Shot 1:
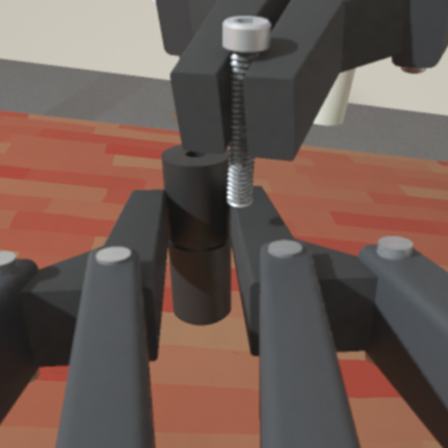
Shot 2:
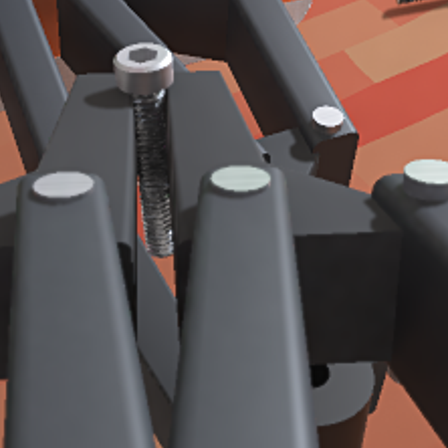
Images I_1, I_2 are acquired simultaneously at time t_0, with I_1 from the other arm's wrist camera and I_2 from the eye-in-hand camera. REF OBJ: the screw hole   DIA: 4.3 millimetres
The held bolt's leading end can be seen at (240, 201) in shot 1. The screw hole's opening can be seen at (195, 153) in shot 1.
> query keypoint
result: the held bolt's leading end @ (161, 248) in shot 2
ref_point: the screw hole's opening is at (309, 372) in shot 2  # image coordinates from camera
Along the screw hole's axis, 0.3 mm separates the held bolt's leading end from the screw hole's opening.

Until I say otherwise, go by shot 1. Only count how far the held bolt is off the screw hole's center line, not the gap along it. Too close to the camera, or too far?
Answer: Too close.

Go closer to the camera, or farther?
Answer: Farther.
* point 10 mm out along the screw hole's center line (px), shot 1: (193, 101)
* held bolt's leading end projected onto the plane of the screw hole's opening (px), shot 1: (240, 203)
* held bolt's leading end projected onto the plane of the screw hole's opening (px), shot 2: (161, 250)
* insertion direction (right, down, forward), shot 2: [-0.01, 0.78, 0.62]

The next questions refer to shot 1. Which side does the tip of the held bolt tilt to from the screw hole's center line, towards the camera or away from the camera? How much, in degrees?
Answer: away, 5°

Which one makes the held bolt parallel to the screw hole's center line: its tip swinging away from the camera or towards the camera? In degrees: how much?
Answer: towards, 5°
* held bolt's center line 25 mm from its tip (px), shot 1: (246, 32)
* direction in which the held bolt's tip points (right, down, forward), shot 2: [0.05, 0.82, 0.57]
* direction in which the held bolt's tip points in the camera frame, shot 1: [-0.02, 0.81, 0.59]

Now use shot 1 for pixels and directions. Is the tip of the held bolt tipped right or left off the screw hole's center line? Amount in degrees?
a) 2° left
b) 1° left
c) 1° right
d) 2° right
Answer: a
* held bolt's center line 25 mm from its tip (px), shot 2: (143, 66)
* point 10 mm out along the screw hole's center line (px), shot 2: (317, 307)

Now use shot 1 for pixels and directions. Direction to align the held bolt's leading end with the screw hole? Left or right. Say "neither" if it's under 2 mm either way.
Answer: left

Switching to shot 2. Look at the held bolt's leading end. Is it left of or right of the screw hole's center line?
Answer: left

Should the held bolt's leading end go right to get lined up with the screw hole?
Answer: yes
